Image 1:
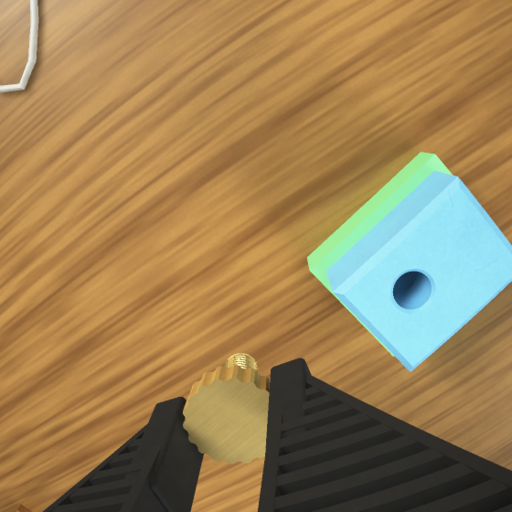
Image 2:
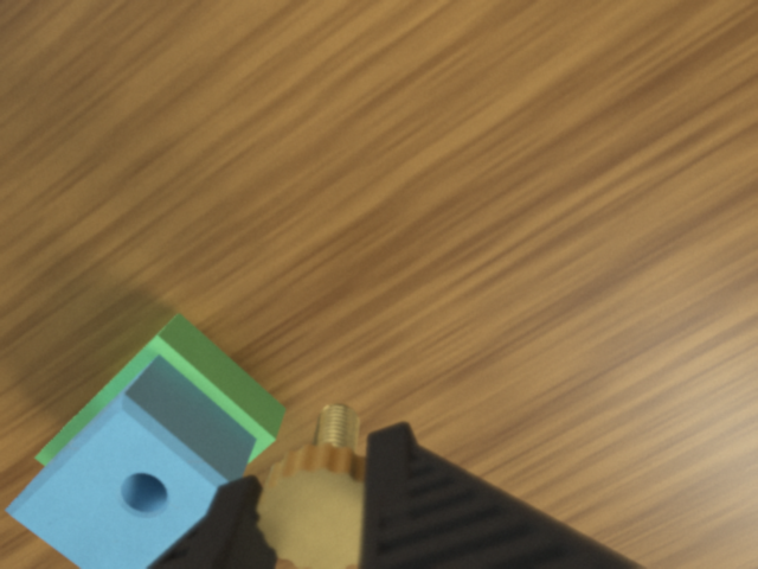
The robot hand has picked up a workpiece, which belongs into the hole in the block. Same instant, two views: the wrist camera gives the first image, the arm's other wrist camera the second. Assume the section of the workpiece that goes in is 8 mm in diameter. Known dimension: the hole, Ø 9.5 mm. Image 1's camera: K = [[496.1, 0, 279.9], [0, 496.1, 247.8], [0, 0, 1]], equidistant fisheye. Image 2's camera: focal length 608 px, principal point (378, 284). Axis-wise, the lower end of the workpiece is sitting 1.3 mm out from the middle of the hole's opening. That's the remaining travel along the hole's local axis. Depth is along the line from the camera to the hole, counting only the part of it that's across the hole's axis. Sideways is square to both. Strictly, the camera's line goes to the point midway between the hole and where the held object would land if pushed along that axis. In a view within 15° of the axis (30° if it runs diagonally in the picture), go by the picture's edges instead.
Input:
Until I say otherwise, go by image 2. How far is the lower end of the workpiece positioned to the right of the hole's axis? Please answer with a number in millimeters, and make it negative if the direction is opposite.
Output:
+29.3

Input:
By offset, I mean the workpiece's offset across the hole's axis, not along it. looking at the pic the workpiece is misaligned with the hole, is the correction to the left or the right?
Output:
to the left

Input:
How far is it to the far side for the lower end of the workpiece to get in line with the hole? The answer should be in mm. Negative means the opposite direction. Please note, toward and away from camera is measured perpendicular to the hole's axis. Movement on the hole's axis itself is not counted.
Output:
+33.0

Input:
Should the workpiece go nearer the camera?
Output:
No

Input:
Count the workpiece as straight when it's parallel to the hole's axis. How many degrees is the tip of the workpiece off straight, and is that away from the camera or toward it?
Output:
3°, toward the camera

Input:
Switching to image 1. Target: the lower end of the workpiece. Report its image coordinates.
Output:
(241, 367)

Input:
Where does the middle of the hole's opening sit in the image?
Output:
(413, 291)

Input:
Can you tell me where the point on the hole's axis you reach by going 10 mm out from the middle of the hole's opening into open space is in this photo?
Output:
(424, 305)

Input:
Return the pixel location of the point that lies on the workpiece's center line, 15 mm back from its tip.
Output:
(237, 395)

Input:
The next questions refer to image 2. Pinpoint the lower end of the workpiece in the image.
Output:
(338, 420)

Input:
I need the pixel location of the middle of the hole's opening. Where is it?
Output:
(142, 495)

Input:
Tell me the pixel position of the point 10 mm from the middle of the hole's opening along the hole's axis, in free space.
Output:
(121, 529)

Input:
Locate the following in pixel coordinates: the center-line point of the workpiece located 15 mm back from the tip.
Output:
(330, 471)

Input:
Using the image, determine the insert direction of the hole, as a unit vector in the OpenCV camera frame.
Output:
[0.02, -0.31, 0.95]

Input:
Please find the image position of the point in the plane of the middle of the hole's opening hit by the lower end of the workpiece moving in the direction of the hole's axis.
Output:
(339, 416)

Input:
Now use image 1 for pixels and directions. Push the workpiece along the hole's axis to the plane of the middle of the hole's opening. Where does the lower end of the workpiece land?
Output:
(242, 364)

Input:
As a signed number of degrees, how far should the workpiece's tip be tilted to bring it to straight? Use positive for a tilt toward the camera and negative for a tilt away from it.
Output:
+3°

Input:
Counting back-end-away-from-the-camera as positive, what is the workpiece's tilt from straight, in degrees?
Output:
-3 degrees
